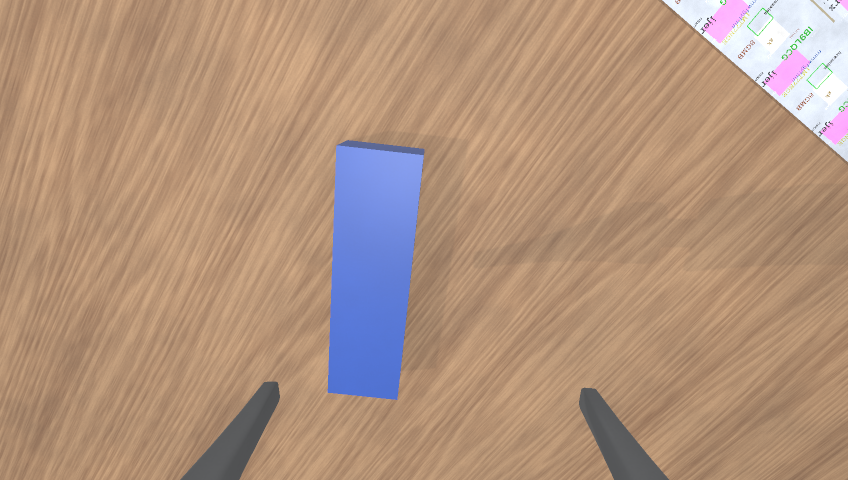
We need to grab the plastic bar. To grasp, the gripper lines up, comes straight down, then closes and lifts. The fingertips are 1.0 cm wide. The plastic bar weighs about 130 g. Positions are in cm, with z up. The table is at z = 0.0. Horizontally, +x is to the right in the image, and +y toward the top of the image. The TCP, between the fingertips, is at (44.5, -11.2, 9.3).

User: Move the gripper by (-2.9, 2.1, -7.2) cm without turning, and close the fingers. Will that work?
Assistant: Yes.

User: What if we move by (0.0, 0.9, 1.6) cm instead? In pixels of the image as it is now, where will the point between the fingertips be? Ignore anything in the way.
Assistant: (428, 404)
